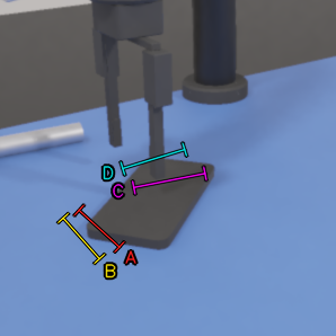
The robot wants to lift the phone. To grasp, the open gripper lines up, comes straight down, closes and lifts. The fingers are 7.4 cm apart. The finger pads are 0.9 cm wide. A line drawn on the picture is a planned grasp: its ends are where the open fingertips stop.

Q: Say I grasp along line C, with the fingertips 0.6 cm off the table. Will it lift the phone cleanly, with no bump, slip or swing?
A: No.
